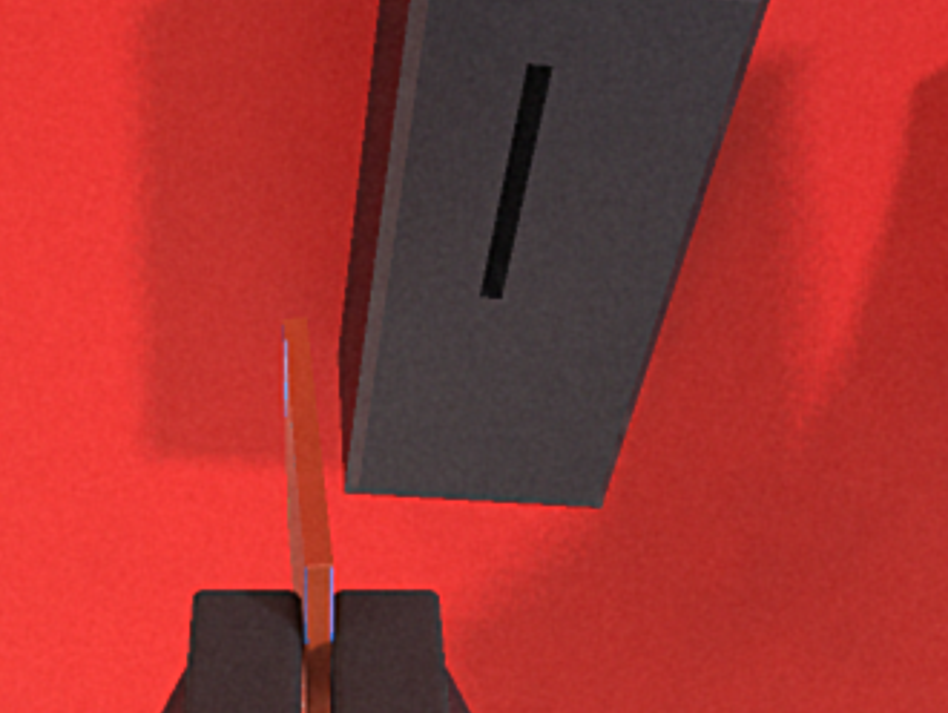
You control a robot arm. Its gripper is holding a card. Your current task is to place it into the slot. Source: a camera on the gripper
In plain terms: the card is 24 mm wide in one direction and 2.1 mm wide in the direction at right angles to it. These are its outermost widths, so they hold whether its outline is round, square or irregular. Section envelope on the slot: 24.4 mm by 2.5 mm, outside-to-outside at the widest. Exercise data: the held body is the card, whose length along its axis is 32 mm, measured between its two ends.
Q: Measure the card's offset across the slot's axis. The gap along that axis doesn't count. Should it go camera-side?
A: Yes.
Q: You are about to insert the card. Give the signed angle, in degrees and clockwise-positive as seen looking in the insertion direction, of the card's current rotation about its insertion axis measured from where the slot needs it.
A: -5°
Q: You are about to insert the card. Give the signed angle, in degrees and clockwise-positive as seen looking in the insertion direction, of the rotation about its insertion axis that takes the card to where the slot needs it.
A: +5°
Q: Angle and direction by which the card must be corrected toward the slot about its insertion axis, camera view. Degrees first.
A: 5° clockwise
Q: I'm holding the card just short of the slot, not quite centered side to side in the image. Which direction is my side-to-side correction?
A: Rightward.
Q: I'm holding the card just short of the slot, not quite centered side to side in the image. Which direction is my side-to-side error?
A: Leftward.
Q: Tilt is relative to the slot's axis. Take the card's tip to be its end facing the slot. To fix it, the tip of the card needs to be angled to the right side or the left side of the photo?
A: It needs to be angled to the right side.
